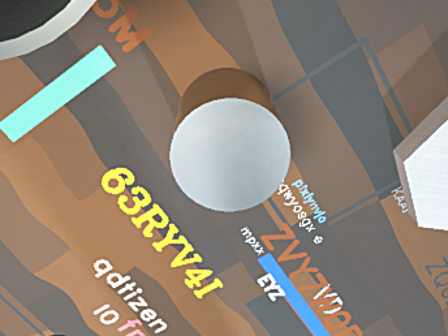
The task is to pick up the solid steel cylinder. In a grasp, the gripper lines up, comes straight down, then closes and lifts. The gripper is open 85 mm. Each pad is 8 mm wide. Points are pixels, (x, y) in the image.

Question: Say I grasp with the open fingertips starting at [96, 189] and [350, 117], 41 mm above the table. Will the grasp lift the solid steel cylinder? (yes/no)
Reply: yes
